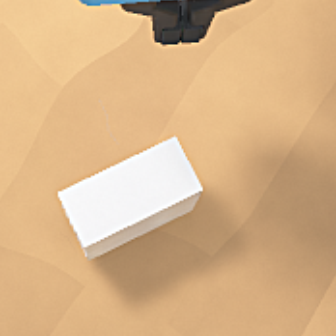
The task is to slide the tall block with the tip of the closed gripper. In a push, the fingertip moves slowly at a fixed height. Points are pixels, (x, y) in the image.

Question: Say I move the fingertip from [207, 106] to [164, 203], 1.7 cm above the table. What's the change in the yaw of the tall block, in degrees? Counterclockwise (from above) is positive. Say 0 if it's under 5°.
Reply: -27
